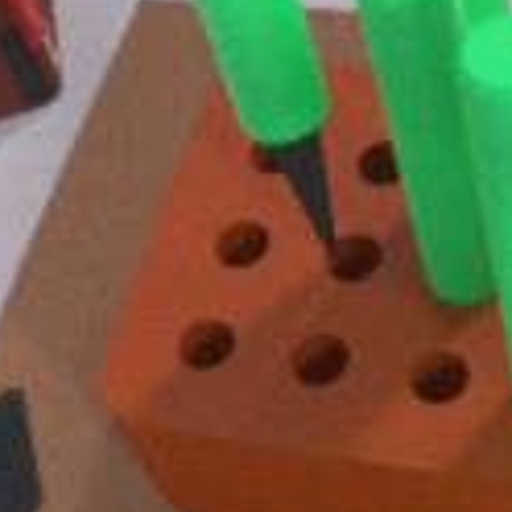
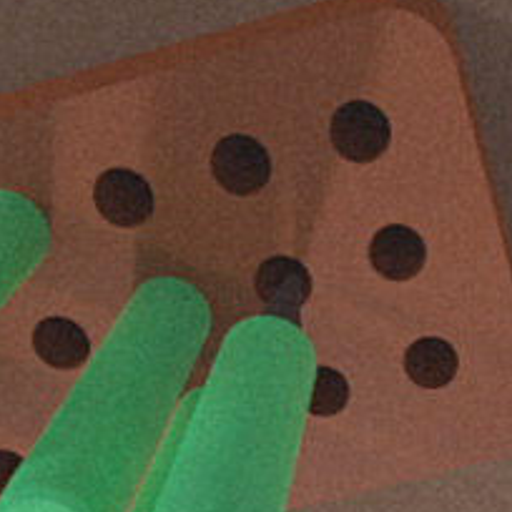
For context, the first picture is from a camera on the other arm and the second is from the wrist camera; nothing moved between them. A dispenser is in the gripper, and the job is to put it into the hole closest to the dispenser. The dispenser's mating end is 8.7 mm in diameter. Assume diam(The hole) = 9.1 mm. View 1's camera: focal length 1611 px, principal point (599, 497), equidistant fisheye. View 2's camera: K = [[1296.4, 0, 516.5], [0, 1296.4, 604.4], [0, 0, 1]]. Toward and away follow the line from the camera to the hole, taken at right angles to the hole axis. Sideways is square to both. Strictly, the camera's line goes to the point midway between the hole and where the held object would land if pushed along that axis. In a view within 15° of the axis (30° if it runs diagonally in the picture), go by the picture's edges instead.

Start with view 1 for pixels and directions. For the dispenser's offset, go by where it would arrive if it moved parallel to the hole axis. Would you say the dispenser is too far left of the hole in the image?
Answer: Yes
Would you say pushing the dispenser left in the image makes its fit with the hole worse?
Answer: Yes
